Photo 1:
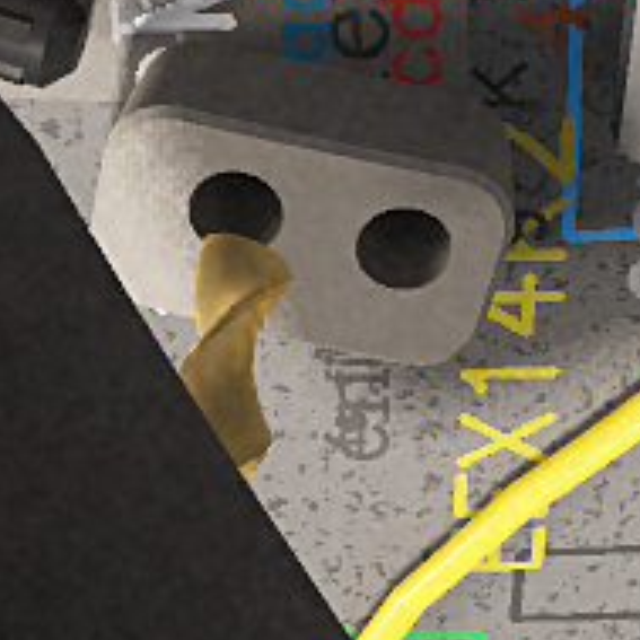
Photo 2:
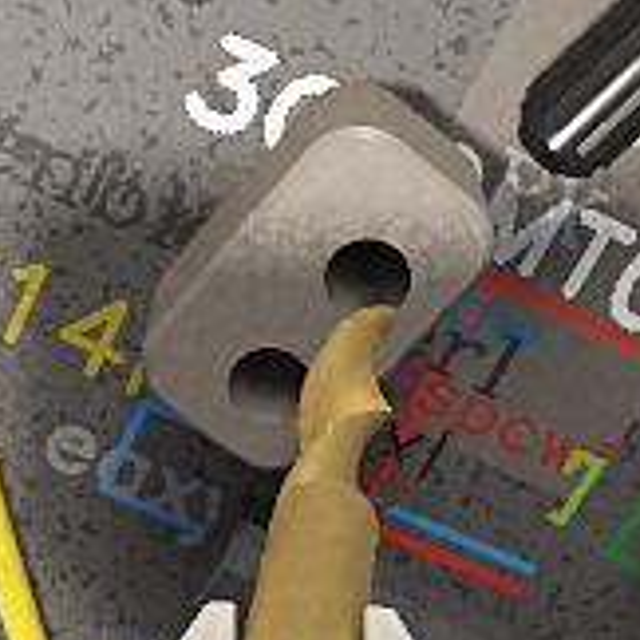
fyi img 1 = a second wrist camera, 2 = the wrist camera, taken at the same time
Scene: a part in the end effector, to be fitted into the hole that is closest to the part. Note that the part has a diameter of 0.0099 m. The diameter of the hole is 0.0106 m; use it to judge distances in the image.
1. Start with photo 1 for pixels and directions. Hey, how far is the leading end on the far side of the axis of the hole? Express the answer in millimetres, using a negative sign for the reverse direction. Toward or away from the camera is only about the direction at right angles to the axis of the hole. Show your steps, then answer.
Photo 1: leading end at [247, 257], hole at [235, 213]
Photo 2: leading end at [359, 330], hole at [367, 279]
Let g be the gap along the axis, d the offset away from photo 1's camera, and s the offset to the right in photo 1
s ≈ 2.6 mm
In photo 1 it looks 4.0 mm out along the axis: 0.5 g + 0.86 d - 0.01 s = 4.0
In photo 2 it looks 5.9 mm out along the axis: 0.39 g - 0.67 d + 0.63 s = 5.9
Solving: g = 9.5 mm, d = -0.8 mm
So: -0.8
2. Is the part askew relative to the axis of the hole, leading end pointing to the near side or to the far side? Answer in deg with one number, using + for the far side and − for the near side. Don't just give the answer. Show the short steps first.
Leading end at [247, 257]
20 mm back along its center line: [225, 380]
If it were straight, that would be at [215, 366]
The difference has a component of 11.1 px to the far side
At about 8.63 px/mm, that's 11.1 / 8.63 = 1.3 mm
Its back end leans asin(1.3 / 20) = 4° that way, so its leading end points to the near side
So: -4
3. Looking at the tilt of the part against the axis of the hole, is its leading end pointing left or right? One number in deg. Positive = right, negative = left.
-4
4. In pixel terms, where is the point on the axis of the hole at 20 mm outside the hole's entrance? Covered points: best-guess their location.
[203, 310]
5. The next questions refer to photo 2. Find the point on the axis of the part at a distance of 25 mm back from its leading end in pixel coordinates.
[341, 433]
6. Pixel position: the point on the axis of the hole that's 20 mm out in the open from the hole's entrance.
[371, 350]
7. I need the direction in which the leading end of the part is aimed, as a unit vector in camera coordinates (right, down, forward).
[0.11, -0.47, 0.88]
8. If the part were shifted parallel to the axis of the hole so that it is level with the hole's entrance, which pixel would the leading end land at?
[357, 298]
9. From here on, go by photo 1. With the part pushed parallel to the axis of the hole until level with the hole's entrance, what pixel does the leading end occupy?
[260, 213]
